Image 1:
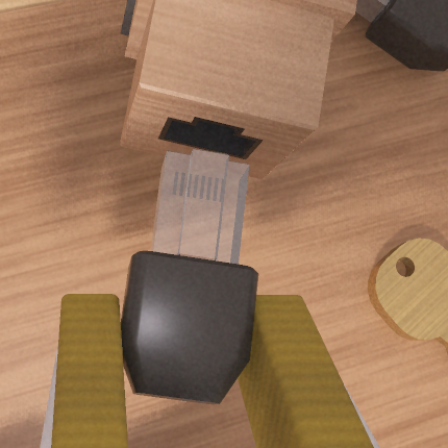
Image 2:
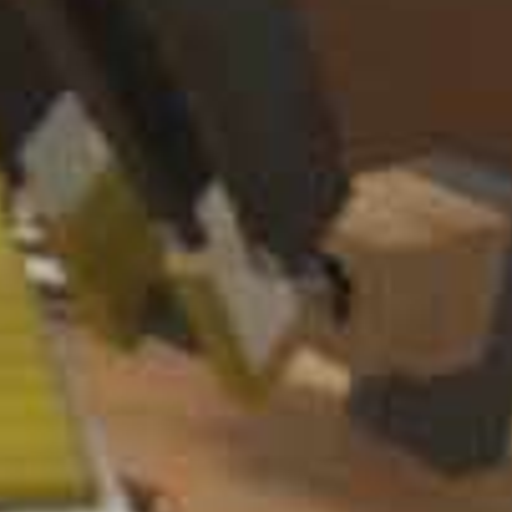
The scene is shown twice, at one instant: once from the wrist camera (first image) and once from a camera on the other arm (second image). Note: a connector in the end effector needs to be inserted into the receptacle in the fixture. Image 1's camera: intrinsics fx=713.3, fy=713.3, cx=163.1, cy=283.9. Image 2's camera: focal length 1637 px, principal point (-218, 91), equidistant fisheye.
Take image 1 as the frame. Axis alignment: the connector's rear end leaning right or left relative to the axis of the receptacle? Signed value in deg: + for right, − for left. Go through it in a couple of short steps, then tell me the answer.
Tip at (204, 164)
30 mm back along its center line: (178, 375)
If it were straight, that would be at (166, 373)
The difference has a component of 11.7 px right
At about 7.45 px/mm, that's 11.7 / 7.45 = 1.6 mm
Its rear end leans asin(1.6 / 30) = 3° that way, so its tip points left
Answer: 3

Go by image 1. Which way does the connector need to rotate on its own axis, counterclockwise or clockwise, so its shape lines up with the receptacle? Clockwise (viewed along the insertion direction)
Clockwise

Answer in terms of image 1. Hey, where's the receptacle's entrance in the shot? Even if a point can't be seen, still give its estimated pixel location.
(208, 139)

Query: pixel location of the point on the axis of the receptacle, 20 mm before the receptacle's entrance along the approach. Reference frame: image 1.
(184, 274)

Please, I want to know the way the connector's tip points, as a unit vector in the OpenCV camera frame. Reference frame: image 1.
[0.13, -0.97, 0.19]

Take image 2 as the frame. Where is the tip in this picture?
(307, 292)

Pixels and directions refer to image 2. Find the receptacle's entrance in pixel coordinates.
(322, 289)

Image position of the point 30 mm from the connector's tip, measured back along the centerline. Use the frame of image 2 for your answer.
(183, 317)

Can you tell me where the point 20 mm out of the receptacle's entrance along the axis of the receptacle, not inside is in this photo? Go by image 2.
(239, 307)

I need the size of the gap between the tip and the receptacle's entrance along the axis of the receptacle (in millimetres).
3.9 mm

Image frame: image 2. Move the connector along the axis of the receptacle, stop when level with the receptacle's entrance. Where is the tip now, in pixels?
(323, 289)

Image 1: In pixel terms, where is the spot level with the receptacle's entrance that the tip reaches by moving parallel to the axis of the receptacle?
(209, 138)
